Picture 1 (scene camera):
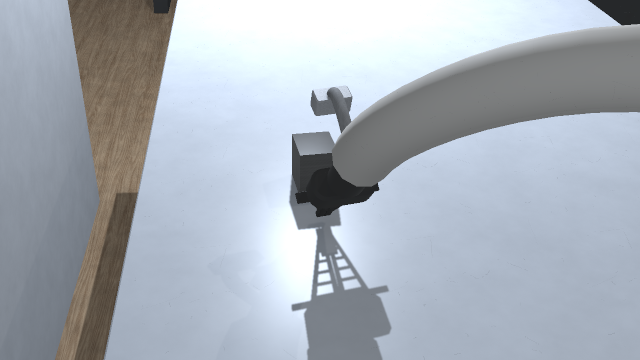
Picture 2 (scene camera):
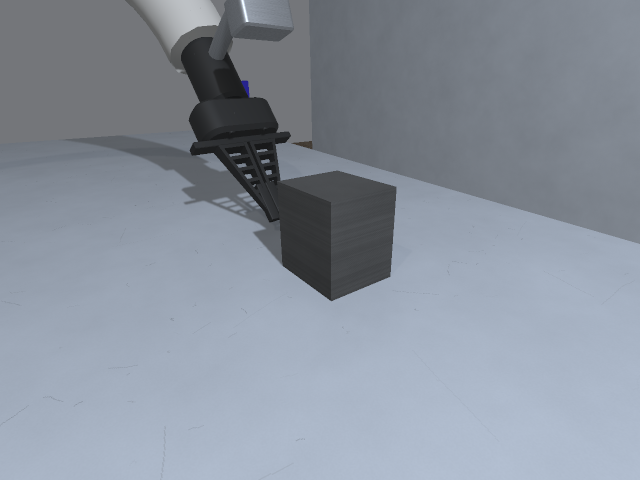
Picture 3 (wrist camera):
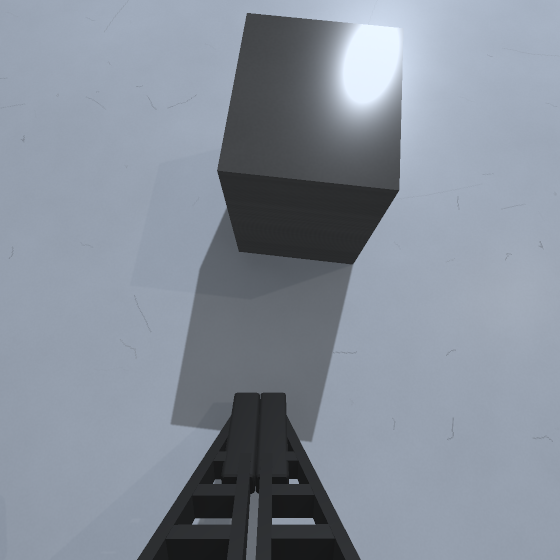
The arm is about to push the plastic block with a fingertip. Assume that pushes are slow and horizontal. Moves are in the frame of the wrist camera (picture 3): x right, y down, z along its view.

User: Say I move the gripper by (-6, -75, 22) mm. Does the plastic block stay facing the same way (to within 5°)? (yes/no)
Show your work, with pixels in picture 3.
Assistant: The push goes from (260, 400) to (248, 205).
In picture 3, it goes mostly up.
The center of mass is at (308, 157). Projected to the push's height, it's at (304, 185).
The push's line passes left of the center of mass.
Pushing up, left of the center of mass, turns it clockwise.
Answer: no
